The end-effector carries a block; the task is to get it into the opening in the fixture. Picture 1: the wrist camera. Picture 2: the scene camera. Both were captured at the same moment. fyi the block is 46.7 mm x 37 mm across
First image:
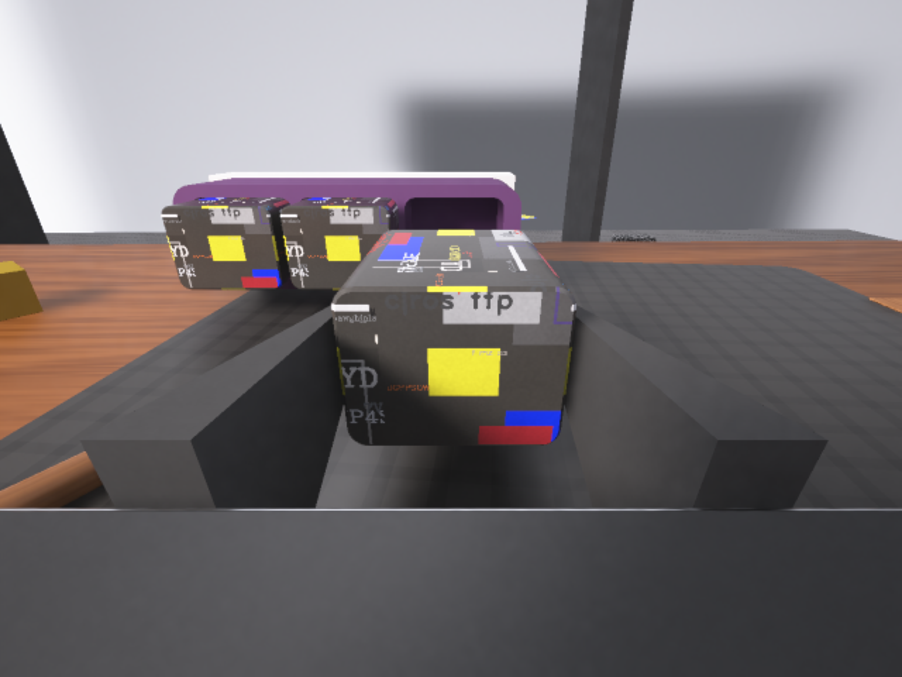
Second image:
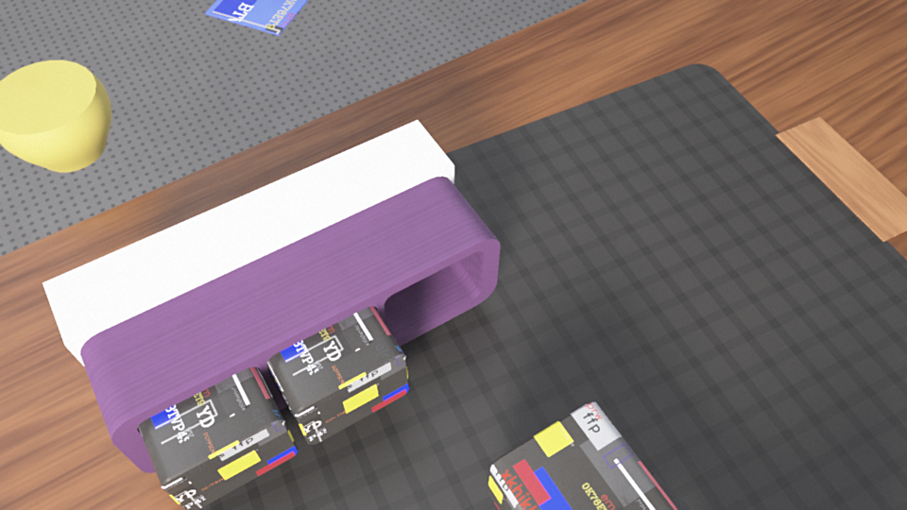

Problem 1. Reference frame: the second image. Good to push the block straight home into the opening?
Yes. It's lined up and straight, so guide it straight in.
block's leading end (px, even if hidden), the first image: (454, 287)
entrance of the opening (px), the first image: (454, 238)
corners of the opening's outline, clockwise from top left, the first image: (404, 197), (504, 197), (500, 275), (407, 275)
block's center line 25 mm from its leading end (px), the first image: (454, 315)
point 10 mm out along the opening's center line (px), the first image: (454, 242)
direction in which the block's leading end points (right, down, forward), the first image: [0.00, -0.42, 0.91]
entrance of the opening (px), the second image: (435, 297)
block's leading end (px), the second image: (539, 447)
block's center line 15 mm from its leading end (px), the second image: (563, 480)
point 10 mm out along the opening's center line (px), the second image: (447, 314)
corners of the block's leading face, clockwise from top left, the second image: (491, 461), (594, 399), (581, 434), (488, 492)
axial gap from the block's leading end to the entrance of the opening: 77.7 mm
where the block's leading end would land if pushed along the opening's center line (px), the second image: (435, 297)
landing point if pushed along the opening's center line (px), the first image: (454, 238)
